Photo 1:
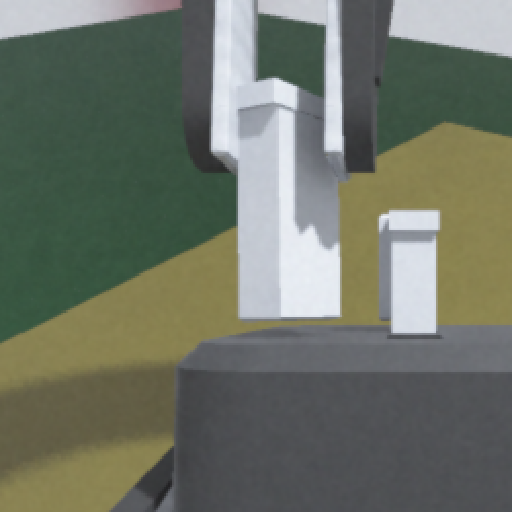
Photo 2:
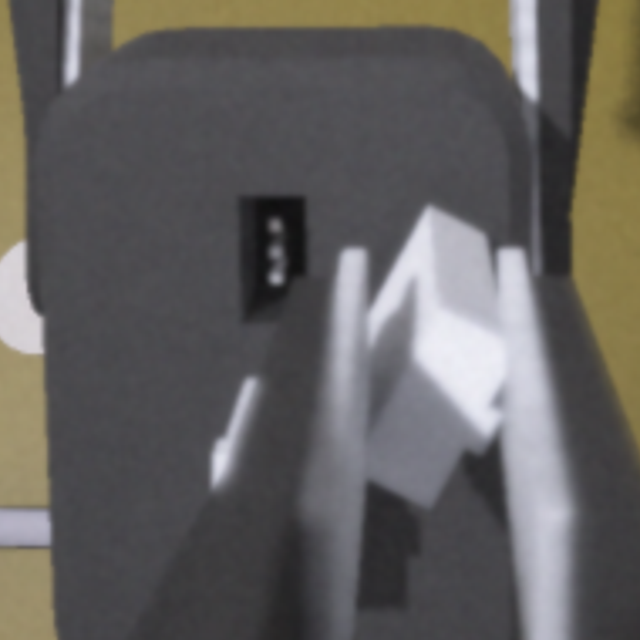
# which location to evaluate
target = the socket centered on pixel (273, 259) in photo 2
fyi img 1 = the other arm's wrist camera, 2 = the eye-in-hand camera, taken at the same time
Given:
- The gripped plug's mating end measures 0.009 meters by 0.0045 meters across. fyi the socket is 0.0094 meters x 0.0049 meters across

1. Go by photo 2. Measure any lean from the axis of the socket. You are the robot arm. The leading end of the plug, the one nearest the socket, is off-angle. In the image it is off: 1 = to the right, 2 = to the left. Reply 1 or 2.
2
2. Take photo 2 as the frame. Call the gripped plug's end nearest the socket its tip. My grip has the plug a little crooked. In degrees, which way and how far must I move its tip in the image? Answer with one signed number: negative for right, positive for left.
-1.6°
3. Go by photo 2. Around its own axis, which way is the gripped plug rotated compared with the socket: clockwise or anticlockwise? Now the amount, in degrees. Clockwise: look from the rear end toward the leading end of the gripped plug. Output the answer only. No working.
Clockwise, 28.6°
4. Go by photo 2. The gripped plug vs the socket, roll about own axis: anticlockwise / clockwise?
Clockwise
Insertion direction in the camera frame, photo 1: [0.00, 1.00, -0.06]
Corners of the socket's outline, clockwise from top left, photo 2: (237, 195), (306, 195), (309, 322), (240, 322)
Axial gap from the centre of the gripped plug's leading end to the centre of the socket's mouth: 1.5 mm
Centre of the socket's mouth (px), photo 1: (415, 336)
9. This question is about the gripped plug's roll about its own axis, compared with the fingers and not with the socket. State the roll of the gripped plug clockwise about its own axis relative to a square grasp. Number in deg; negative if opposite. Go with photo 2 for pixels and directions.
28.7
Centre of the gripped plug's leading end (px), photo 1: (291, 320)
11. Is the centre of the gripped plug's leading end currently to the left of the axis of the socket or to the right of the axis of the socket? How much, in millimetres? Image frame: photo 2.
Right, 11.0 mm
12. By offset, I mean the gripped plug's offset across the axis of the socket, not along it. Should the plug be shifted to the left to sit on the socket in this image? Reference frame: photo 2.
Yes
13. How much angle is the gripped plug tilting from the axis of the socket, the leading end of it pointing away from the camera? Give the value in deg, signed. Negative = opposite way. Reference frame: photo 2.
-0.7
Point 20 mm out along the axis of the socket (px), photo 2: (230, 381)
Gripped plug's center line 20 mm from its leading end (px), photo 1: (288, 100)
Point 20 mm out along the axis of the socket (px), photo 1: (414, 113)
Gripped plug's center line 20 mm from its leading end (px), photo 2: (434, 406)
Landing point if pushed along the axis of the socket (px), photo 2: (426, 266)
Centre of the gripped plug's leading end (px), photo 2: (426, 273)
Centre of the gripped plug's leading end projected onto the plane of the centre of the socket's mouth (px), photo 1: (291, 336)
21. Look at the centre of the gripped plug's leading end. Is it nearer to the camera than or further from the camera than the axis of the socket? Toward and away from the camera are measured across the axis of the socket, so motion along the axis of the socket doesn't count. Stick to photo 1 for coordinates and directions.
Further
